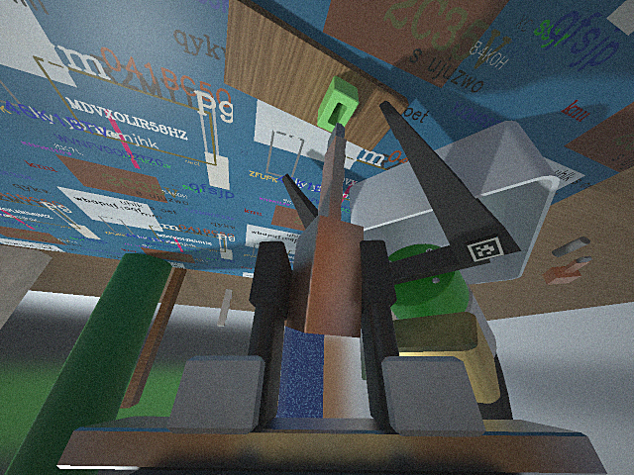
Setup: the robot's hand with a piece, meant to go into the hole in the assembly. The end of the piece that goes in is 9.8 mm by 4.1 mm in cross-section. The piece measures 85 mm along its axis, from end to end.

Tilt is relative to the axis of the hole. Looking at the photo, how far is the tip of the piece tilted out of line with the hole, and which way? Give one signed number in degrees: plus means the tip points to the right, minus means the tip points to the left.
5°

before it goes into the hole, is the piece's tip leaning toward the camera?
yes

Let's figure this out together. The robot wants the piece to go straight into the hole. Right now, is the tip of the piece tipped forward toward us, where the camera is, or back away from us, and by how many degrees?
Forward toward us, 8 degrees.

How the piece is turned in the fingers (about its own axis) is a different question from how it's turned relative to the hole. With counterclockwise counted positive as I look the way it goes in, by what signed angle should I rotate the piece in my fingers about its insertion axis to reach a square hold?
22°

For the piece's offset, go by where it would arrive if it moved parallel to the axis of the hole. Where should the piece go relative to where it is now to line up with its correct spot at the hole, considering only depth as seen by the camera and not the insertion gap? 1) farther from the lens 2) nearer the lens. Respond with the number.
1

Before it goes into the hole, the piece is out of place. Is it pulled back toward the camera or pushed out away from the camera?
Pulled back
